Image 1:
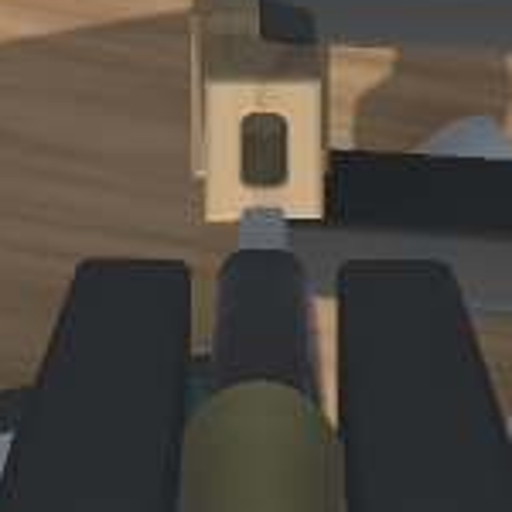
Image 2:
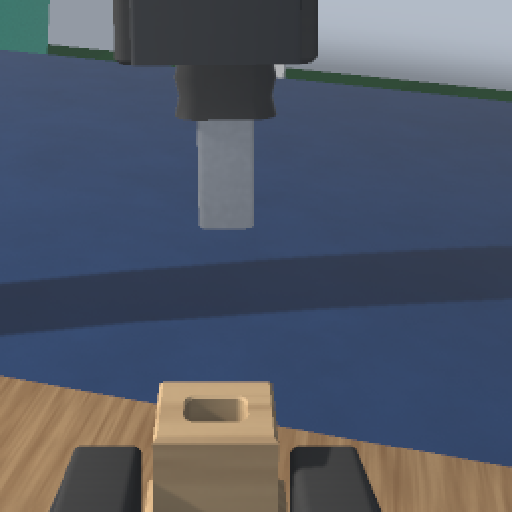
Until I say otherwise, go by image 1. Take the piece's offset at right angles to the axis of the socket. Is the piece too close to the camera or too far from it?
Too close
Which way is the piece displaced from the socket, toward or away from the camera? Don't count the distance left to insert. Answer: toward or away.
toward
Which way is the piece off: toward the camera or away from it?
Toward the camera, 1 mm.
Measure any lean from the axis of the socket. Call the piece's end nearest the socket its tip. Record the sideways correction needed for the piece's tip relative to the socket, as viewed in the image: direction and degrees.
Left, 2°
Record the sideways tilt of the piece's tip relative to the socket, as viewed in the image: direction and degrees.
Right, 2°
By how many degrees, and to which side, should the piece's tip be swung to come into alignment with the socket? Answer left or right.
2 degrees, left
